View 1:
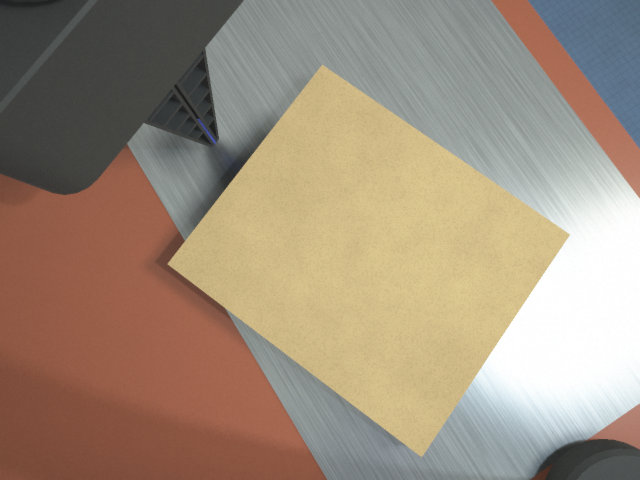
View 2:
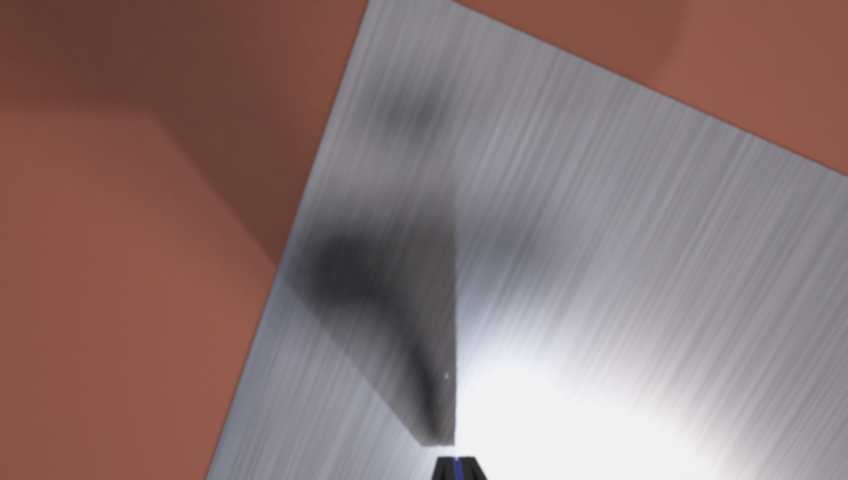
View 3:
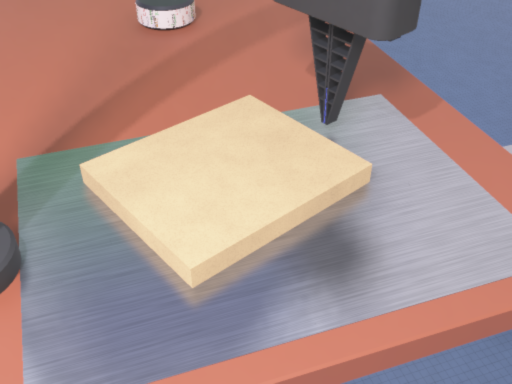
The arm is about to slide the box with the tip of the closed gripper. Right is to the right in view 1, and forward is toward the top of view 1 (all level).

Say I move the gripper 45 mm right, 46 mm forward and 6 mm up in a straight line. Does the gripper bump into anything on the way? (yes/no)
no
